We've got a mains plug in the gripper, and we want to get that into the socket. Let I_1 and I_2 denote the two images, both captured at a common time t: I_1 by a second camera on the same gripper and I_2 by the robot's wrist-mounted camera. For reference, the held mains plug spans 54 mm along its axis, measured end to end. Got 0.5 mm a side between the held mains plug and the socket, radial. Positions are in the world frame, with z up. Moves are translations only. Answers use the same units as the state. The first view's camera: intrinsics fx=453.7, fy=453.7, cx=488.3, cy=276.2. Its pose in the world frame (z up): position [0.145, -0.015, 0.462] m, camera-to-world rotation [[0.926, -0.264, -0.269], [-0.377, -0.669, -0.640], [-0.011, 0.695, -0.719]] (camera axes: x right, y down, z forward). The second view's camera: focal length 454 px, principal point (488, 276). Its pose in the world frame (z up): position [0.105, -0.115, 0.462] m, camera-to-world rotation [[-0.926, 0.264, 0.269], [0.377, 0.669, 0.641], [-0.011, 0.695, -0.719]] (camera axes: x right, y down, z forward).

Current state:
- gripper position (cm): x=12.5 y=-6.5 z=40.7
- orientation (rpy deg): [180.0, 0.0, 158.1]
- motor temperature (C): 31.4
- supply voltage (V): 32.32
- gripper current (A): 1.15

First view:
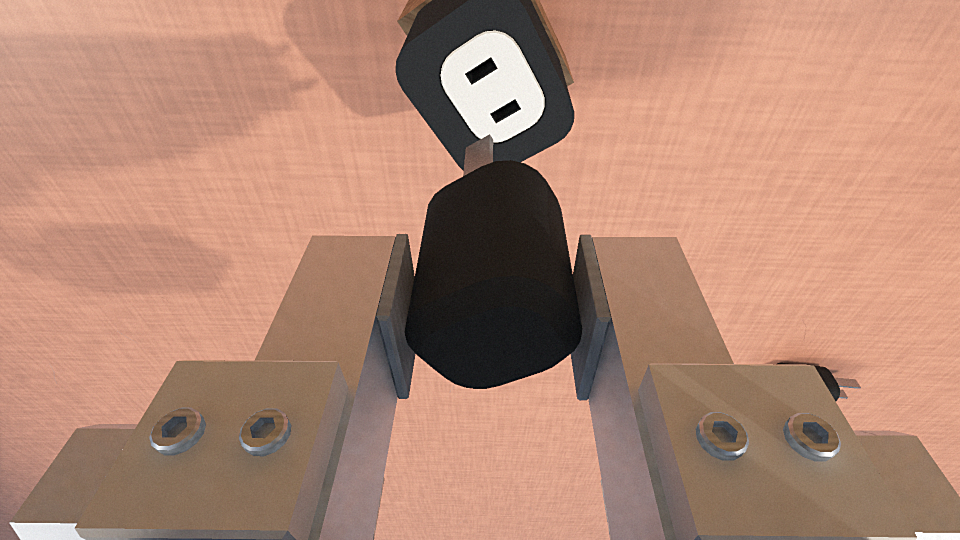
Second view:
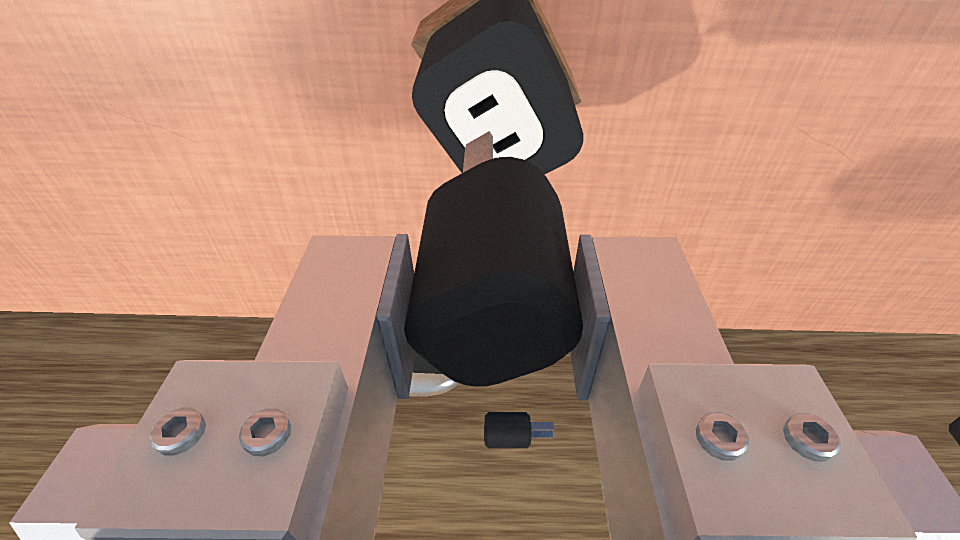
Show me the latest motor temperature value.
31.4 C
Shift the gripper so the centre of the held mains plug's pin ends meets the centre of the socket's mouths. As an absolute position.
x=12.7 y=-6.0 z=37.8
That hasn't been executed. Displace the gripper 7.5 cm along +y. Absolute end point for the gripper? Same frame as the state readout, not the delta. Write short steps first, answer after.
Now at x=12.5 y=-6.5 z=40.7
Move by x=0.0 y=7.5 z=0.0
x: 12.5 + 0.0 = 12.5
y: -6.5 + 7.5 = 1.0
z: 40.7 + 0.0 = 40.7
Final answer: x=12.5 y=1.0 z=40.7
